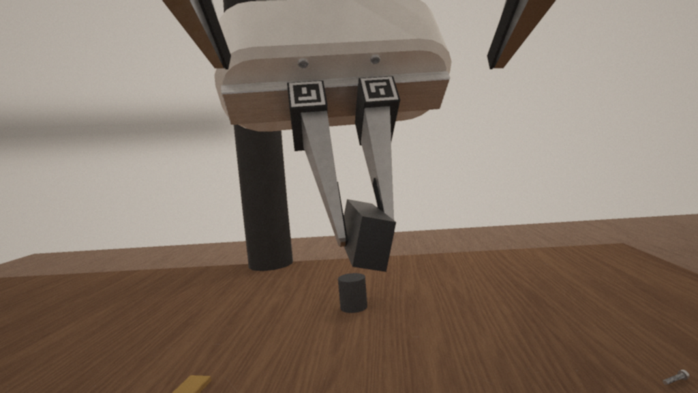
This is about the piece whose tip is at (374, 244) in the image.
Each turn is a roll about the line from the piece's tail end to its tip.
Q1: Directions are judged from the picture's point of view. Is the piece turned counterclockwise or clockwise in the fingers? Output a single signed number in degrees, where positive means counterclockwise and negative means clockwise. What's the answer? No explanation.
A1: -16
